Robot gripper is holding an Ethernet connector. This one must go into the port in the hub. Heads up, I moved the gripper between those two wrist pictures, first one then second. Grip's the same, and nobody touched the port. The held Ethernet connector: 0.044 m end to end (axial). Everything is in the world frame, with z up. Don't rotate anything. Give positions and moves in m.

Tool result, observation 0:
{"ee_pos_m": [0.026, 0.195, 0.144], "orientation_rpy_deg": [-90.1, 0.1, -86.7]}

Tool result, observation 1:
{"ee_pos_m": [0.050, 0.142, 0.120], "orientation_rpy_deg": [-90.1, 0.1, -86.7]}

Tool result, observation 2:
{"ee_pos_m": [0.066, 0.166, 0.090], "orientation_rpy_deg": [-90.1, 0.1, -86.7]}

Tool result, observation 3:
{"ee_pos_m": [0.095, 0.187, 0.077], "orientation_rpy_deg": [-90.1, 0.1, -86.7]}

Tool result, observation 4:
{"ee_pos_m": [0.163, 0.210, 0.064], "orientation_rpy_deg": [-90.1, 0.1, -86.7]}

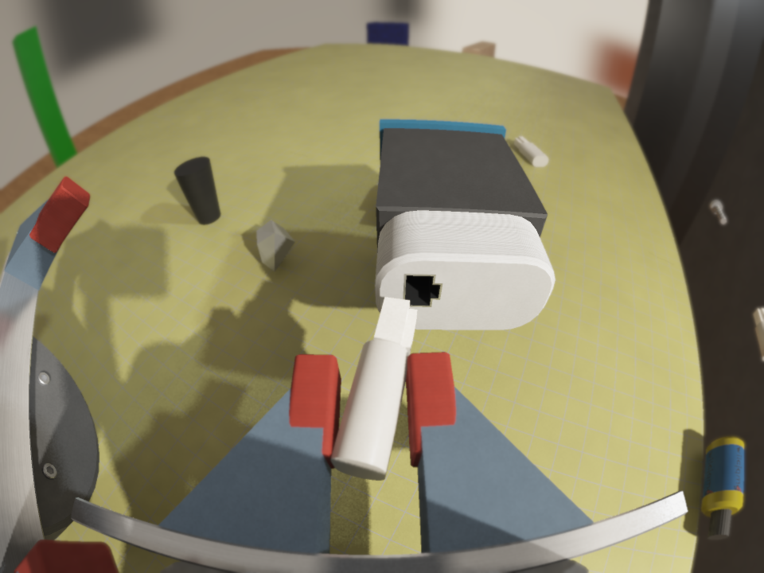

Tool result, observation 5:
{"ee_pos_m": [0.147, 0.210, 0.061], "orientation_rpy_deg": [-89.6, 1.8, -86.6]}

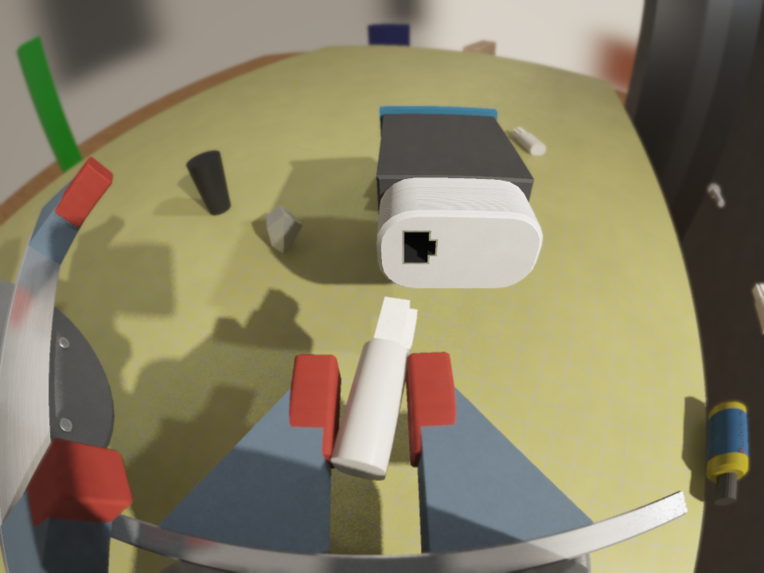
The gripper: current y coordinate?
0.210 m
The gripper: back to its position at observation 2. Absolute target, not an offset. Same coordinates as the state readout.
[0.066, 0.166, 0.090]
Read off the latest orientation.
[-89.6, 1.8, -86.6]
